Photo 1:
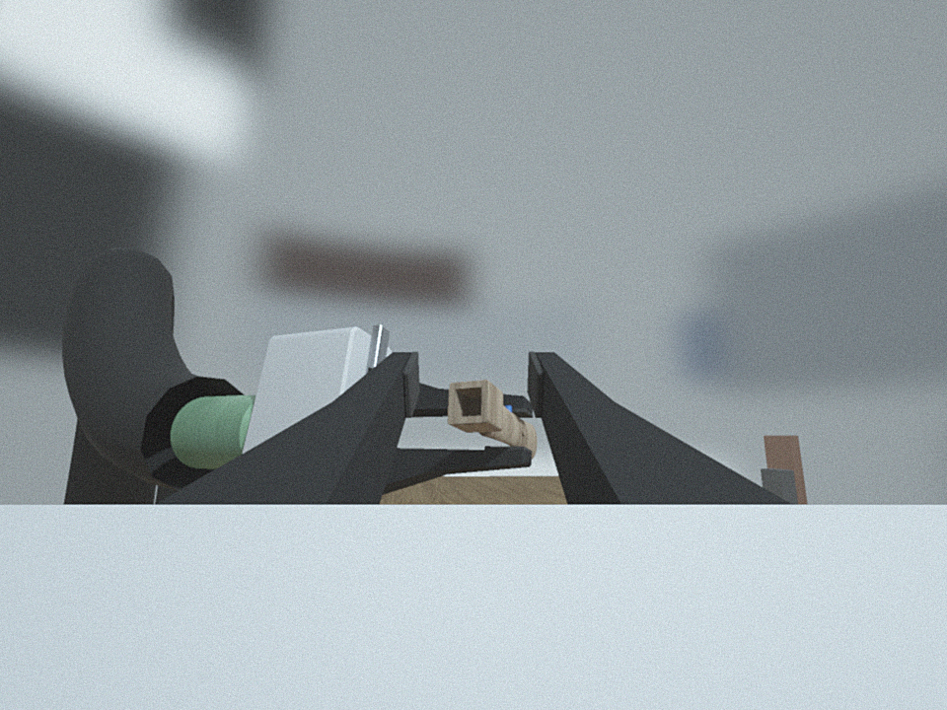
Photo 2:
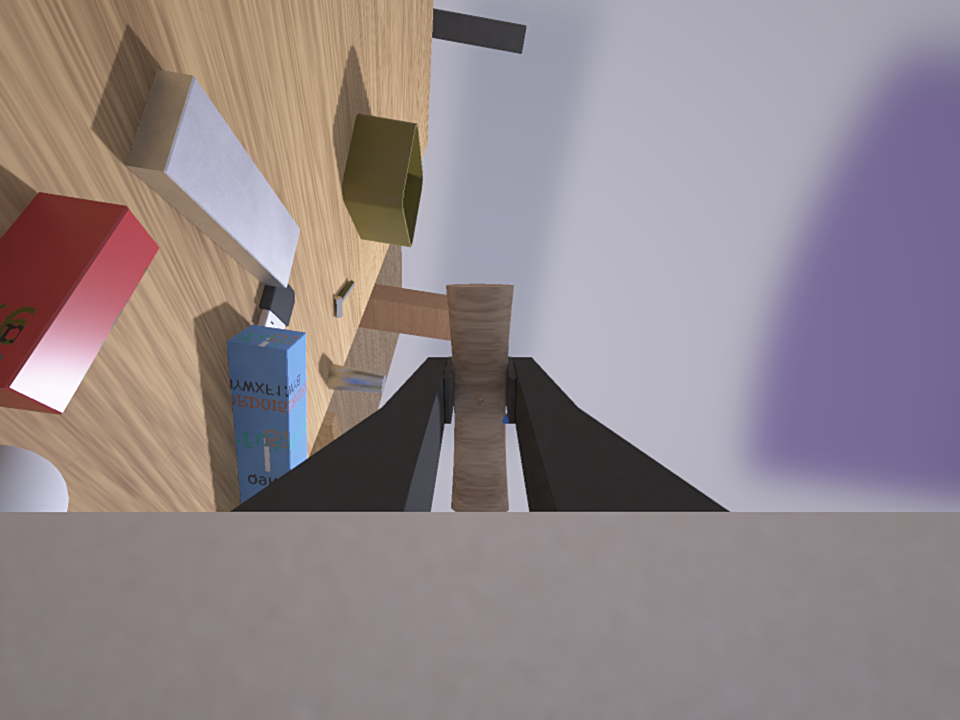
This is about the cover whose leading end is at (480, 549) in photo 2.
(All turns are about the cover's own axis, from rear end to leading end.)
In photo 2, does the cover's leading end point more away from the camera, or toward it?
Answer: Away
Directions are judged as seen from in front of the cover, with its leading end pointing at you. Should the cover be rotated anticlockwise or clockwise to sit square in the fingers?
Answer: Clockwise
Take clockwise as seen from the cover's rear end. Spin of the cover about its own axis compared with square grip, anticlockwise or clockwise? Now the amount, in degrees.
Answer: Clockwise, 2°
